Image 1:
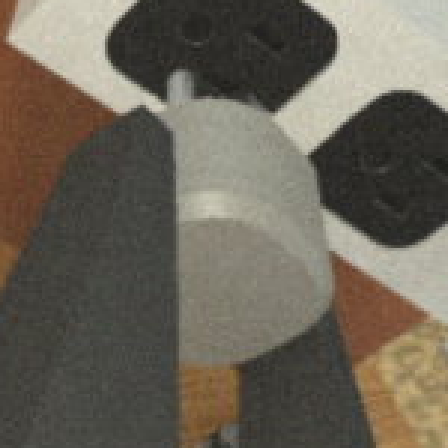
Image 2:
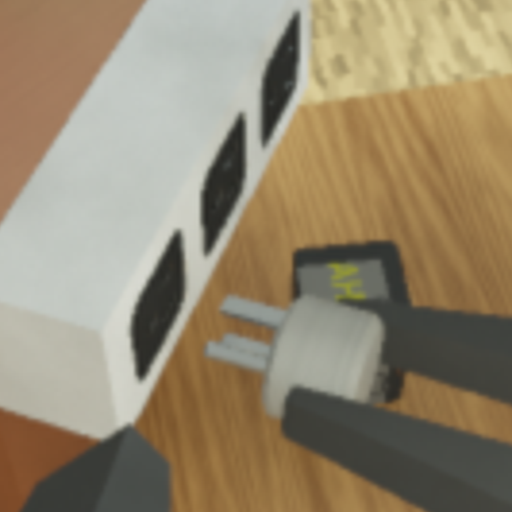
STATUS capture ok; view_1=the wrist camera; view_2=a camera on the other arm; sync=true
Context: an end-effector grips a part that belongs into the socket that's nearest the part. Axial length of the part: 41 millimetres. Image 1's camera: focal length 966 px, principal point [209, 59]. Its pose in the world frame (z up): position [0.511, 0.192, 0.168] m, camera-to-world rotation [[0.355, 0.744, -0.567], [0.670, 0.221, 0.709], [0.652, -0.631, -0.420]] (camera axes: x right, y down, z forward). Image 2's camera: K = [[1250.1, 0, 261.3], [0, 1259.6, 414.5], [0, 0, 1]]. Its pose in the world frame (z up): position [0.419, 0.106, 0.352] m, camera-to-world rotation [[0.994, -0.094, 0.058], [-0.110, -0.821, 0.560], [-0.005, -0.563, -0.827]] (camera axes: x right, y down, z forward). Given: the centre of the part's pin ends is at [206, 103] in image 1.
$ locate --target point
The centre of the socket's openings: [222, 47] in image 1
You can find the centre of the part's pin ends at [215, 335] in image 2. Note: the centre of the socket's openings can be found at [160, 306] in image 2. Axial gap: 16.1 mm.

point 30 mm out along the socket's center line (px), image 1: [227, 158]
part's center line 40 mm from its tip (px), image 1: [212, 291]
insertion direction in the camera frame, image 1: [-0.01, -0.56, 0.83]
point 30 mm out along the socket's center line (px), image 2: [268, 338]
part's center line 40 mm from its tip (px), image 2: [363, 377]
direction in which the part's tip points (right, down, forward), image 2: [-0.94, -0.28, 0.20]
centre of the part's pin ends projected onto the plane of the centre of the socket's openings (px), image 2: [157, 317]
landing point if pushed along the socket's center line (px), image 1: [204, 48]

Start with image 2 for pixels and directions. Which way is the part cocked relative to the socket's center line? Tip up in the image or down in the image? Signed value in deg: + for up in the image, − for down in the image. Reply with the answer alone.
-1

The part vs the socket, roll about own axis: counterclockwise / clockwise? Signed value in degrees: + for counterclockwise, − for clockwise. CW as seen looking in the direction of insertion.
-12

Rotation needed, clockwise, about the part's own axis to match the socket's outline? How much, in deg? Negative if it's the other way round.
-12

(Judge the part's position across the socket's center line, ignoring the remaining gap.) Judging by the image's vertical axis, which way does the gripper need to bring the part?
Up

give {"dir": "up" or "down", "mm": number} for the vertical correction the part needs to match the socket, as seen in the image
{"dir": "up", "mm": 3}
